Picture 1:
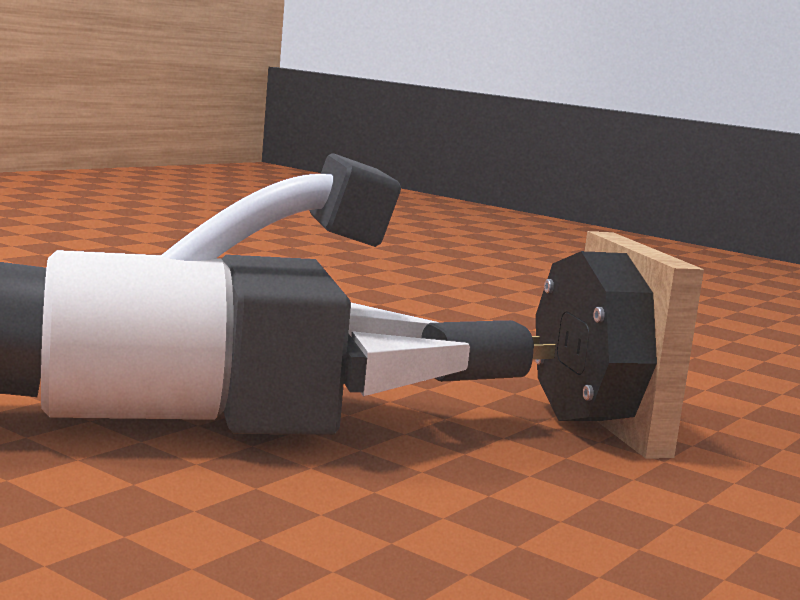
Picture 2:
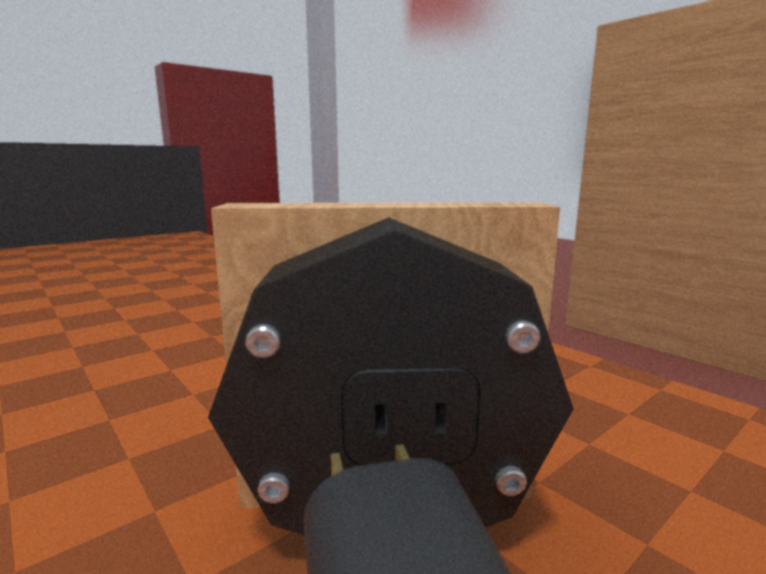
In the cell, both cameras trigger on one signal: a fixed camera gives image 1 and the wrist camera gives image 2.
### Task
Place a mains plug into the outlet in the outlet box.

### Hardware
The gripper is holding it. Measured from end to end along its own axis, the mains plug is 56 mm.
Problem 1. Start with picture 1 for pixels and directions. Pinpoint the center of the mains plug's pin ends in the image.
(546, 347)

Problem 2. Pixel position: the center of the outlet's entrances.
(572, 342)

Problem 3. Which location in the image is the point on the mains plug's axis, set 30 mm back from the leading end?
(488, 349)

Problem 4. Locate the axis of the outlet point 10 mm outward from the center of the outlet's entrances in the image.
(551, 342)

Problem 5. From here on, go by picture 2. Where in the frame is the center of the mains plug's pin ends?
(367, 462)

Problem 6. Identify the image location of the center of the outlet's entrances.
(411, 418)

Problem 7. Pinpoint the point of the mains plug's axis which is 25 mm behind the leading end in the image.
(399, 567)

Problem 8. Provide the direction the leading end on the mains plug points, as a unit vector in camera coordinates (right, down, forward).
[-0.22, -0.26, 0.94]

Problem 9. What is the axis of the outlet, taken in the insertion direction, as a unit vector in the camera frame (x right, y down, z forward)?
[-0.04, -0.26, 0.96]

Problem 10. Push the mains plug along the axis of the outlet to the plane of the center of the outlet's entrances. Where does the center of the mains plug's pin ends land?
(367, 439)

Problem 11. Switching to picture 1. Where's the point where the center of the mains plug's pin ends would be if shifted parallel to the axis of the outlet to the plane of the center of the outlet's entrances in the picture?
(562, 347)

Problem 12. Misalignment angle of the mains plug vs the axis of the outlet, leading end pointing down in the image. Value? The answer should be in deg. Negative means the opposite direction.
-3

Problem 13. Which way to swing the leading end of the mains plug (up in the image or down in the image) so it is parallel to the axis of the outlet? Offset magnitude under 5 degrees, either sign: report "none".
none

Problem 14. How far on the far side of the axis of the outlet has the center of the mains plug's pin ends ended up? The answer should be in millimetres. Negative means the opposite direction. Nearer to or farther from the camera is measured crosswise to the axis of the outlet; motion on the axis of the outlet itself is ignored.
10

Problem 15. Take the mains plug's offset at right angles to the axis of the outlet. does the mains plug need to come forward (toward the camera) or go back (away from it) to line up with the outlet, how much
forward, 10 mm

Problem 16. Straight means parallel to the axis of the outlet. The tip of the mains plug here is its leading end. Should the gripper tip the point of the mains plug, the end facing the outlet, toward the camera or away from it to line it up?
Toward the camera

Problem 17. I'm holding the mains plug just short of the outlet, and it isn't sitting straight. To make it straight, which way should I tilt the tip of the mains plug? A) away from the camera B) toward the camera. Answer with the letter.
B

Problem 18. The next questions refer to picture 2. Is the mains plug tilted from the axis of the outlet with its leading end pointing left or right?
Left

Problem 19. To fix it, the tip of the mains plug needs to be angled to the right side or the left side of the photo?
It needs to be angled to the right side.
